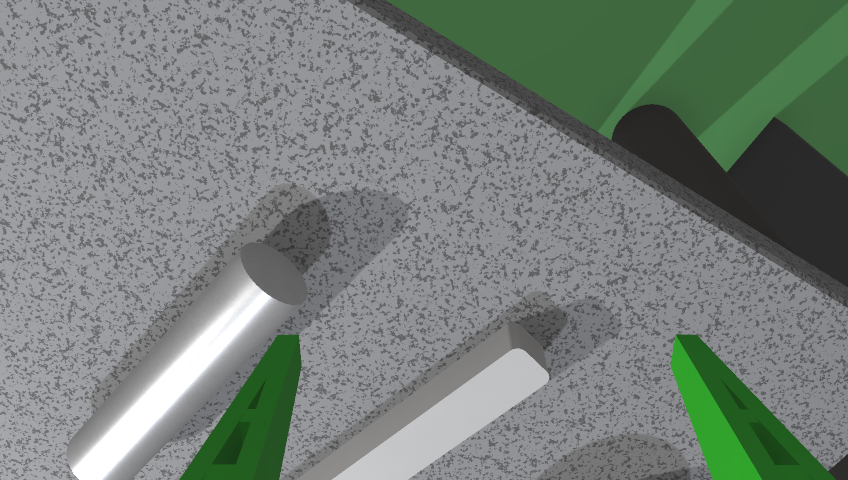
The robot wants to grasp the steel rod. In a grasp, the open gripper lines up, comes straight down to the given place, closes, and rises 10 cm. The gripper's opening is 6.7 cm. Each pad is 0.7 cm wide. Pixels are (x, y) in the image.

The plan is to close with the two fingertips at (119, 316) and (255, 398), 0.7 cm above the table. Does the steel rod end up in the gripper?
Yes.
